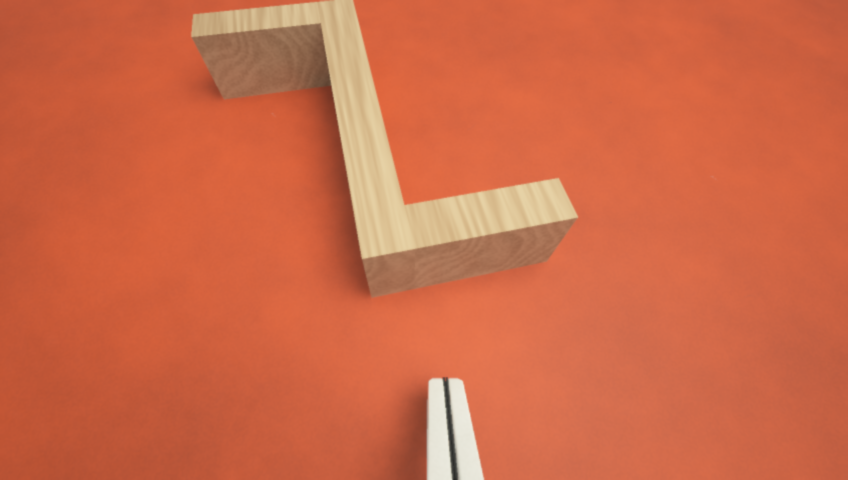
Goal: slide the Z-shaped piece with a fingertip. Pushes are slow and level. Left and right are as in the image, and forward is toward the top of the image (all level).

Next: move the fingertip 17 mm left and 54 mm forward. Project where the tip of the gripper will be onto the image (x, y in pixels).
(392, 228)

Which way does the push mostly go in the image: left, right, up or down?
up

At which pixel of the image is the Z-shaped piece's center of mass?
(360, 131)

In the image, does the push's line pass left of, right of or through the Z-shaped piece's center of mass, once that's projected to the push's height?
Through it

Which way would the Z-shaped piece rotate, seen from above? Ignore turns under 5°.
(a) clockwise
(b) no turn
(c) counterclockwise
b
